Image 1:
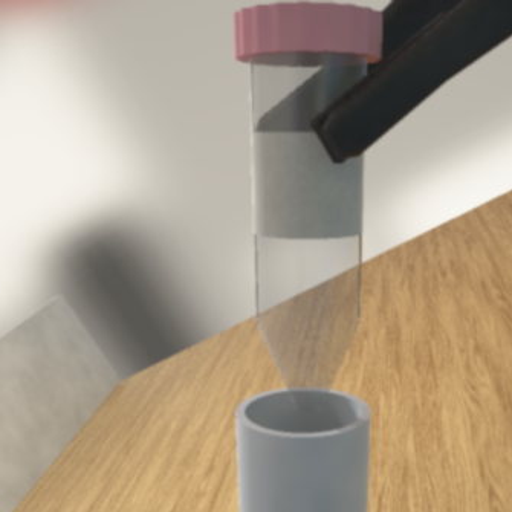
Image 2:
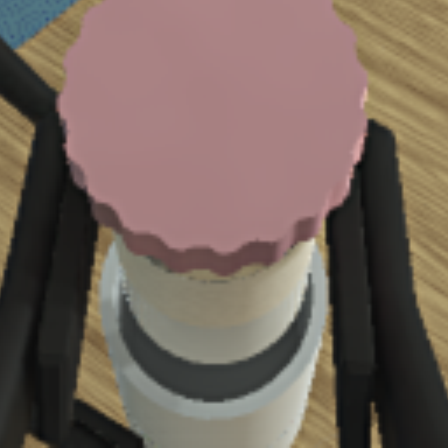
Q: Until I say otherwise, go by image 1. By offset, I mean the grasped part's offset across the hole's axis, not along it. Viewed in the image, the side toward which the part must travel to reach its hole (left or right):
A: Left
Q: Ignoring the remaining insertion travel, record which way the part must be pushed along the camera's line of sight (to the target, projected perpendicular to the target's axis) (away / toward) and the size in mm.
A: Toward, 1 mm
